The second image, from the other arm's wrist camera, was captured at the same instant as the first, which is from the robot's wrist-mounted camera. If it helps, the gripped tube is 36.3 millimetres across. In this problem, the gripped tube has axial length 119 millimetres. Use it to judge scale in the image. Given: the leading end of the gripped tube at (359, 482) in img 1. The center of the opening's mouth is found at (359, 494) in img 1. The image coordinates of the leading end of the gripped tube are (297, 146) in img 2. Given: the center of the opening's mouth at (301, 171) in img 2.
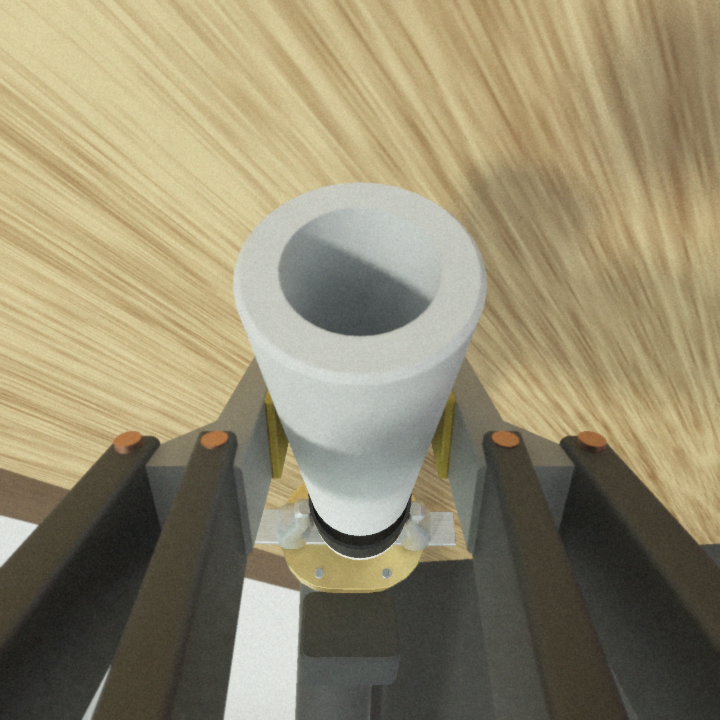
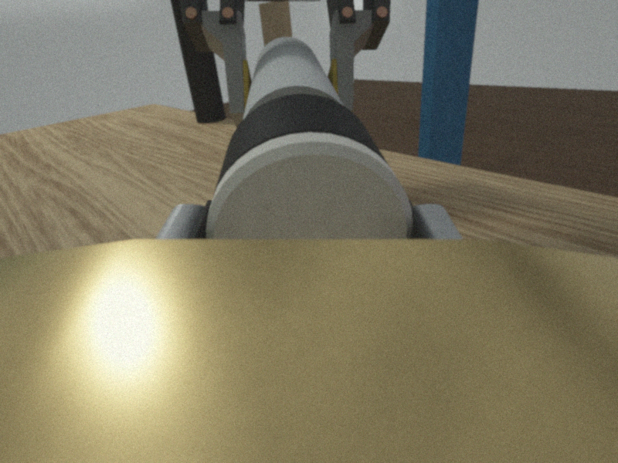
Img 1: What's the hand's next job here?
It's lined up and straight, so guide it straight in.
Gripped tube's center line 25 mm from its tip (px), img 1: (359, 462)
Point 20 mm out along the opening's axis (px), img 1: (359, 481)
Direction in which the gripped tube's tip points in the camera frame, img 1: [0.00, 0.48, 0.88]
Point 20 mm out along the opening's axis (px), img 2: (297, 144)
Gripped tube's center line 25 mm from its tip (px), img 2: (294, 122)
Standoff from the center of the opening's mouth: 18.3 mm
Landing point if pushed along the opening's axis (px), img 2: (301, 171)
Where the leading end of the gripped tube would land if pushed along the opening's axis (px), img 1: (359, 494)
